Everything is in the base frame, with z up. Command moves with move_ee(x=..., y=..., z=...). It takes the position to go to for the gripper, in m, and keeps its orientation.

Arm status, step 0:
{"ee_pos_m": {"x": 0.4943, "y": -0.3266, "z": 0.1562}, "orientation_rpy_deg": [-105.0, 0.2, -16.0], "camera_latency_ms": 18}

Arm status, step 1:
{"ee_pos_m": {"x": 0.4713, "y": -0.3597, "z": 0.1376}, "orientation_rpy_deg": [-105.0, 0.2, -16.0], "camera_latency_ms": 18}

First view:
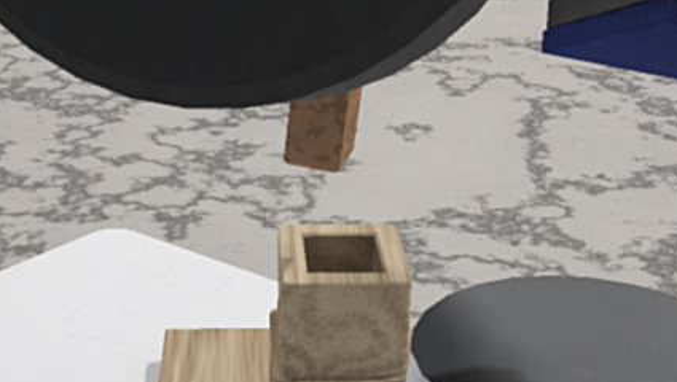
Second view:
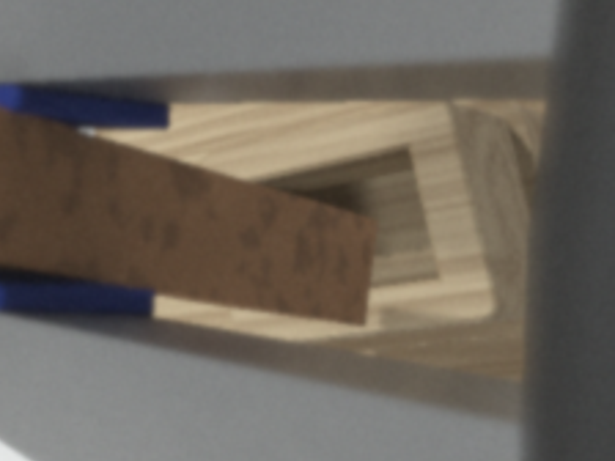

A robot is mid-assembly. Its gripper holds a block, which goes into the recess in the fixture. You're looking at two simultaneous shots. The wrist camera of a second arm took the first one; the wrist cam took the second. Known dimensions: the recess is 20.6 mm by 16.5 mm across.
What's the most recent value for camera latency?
18 ms

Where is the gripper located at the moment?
{"x": 0.4713, "y": -0.3597, "z": 0.1376}

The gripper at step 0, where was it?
{"x": 0.4943, "y": -0.3266, "z": 0.1562}
